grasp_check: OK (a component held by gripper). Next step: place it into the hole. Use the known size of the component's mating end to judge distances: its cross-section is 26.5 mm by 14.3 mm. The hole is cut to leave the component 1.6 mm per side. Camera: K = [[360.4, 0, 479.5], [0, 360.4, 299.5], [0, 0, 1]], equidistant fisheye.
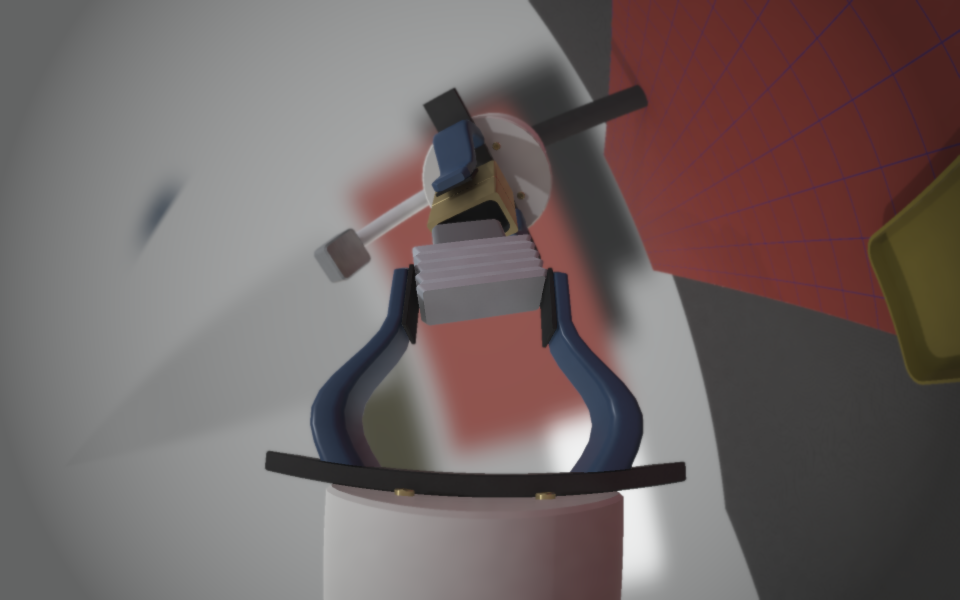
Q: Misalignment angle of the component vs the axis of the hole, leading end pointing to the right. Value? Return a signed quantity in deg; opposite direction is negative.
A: -12
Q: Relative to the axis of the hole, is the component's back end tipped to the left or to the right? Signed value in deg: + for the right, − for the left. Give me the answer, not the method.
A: +12
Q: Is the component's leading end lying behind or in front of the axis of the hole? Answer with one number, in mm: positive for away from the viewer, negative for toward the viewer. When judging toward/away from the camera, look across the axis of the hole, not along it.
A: -4.0
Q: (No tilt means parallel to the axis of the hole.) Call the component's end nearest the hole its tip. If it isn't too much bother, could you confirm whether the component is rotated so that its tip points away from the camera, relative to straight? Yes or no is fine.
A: No
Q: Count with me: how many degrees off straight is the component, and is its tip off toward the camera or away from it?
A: 3 degrees, toward the camera.
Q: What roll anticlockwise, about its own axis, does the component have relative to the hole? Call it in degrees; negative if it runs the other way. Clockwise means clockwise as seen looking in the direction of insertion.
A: -29
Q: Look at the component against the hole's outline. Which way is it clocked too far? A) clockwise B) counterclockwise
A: A
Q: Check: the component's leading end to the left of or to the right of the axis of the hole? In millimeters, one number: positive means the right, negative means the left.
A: -2.4
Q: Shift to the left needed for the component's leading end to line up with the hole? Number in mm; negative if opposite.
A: -2.4
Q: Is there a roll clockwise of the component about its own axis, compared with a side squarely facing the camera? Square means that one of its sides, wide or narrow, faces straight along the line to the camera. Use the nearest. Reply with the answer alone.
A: yes
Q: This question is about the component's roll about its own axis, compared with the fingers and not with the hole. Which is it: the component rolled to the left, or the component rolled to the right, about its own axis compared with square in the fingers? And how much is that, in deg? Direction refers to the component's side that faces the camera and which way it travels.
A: 0 degrees
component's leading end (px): (466, 236)
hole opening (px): (472, 227)
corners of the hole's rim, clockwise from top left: (432, 226), (494, 197), (513, 229), (453, 255)
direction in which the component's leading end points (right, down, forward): [-0.20, -0.72, 0.66]
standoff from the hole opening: 12.7 mm
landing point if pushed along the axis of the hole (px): (467, 219)
